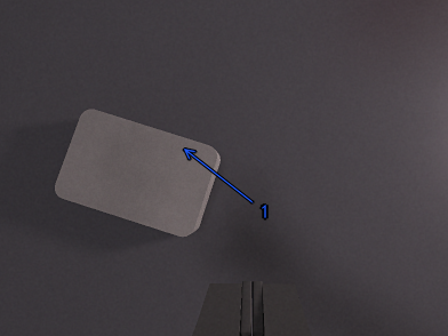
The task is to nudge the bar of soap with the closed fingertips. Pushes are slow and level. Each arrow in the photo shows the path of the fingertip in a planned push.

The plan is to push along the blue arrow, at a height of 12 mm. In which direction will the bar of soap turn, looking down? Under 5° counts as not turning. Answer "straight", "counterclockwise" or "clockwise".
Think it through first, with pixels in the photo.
The push goes from (252, 202) to (185, 149).
In the photo, it goes mostly left.
The center of mass is at (141, 172).
The push's line passes above the center of mass.
Pushing left, above the center of mass, turns it counterclockwise.
Answer: counterclockwise
